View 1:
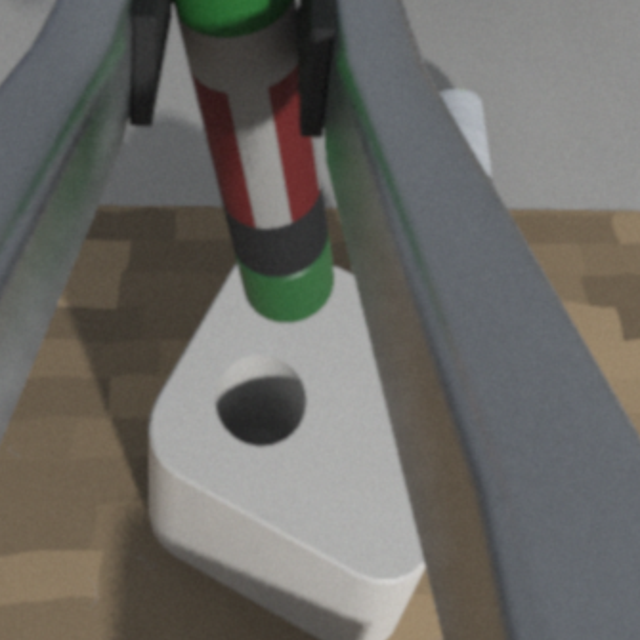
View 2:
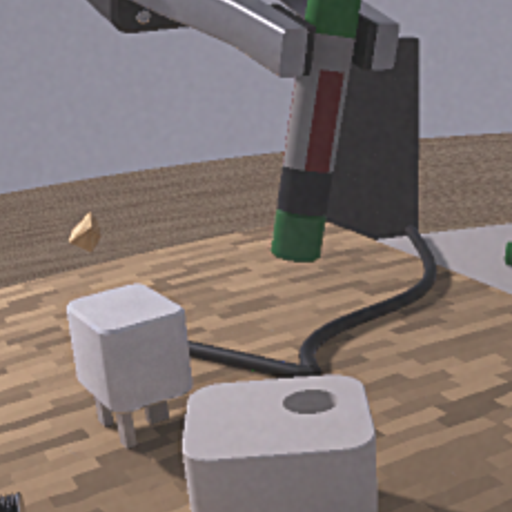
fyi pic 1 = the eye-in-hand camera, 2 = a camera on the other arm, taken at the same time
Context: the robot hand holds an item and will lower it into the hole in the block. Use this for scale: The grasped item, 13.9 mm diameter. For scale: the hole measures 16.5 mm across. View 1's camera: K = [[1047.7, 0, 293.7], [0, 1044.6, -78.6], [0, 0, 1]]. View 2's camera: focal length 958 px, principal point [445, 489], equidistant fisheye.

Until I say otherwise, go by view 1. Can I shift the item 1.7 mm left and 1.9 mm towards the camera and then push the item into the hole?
Not yet. That move goes the wrong way. Tilt the item's back end 11 deg right, pivoting on its bottom. Move the item 1.7 mm left and 1.9 mm away from the camera. Then guide it straight in.

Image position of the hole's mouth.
[260, 399]

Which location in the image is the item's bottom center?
[289, 283]

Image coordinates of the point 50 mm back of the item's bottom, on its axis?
[246, 61]

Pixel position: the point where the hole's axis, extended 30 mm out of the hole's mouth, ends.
[273, 315]

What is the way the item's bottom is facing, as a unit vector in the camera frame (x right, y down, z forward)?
[0.10, 0.76, 0.64]

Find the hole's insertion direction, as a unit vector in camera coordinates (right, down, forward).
[-0.09, 0.75, 0.66]

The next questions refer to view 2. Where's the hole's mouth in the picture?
[310, 401]

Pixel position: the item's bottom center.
[295, 257]

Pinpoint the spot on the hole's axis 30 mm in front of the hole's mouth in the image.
[305, 304]

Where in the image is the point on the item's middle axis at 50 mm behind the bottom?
[322, 77]

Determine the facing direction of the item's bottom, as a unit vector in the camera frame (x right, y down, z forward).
[-0.18, 0.89, 0.42]

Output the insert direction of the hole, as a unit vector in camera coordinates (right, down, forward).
[-0.01, 0.86, 0.52]

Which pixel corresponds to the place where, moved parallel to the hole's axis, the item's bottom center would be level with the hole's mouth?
[302, 400]

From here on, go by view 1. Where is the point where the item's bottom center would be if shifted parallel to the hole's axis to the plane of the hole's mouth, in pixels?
[268, 411]

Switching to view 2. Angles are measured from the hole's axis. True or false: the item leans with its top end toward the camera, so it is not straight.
False

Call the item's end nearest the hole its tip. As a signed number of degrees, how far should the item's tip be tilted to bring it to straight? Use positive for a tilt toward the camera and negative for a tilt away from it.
-4°

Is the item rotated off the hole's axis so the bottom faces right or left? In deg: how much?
left, 10 deg

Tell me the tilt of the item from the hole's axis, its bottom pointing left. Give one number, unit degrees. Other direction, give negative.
10
